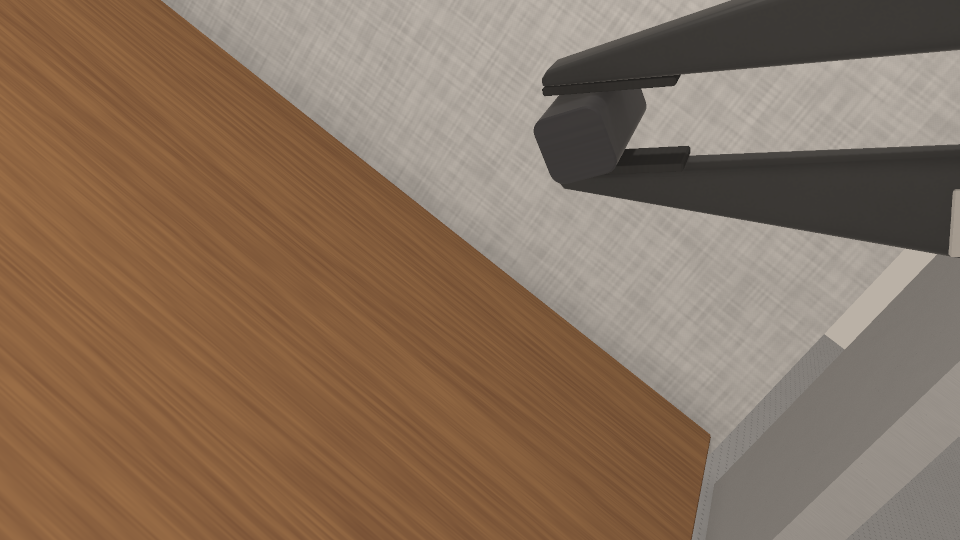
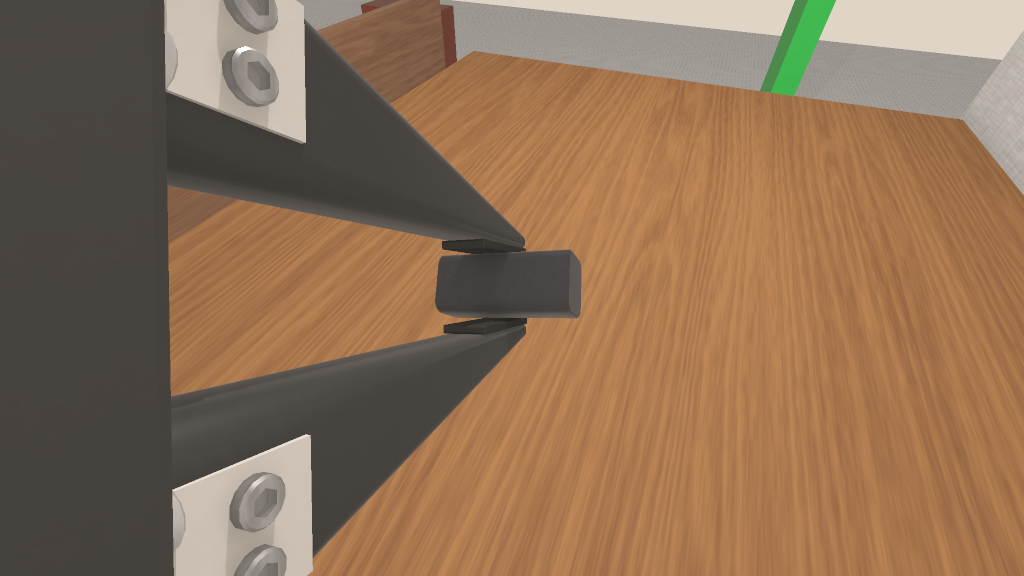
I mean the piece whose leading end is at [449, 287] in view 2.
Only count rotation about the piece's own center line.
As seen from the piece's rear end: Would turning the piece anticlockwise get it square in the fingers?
yes

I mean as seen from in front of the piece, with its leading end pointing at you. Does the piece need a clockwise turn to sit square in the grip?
yes
